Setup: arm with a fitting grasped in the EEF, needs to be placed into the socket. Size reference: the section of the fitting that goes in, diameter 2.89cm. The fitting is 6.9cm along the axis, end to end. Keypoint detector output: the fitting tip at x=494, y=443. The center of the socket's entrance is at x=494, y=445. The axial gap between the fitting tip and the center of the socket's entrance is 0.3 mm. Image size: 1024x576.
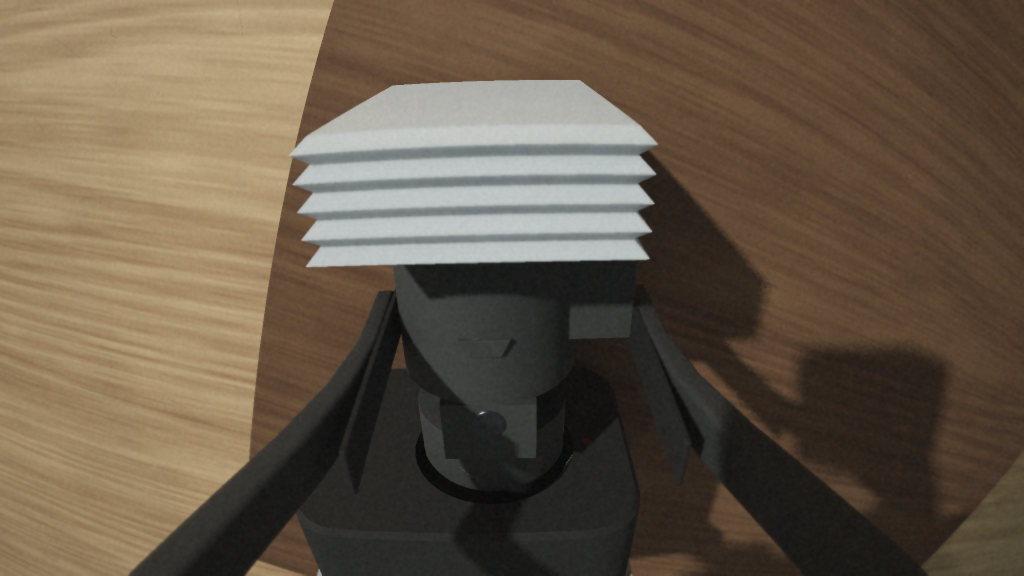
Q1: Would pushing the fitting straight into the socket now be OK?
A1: Yes. It's lined up and straight, so push it straight in.
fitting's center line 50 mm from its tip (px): x=484, y=214
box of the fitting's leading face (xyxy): [428, 404, 559, 490]
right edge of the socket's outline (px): x=567, y=440
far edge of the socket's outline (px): x=491, y=399
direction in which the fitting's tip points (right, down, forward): [0.02, 0.90, 0.44]
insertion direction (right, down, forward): [0.02, 0.89, 0.45]
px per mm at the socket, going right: 4.8
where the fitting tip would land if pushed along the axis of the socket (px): x=494, y=444
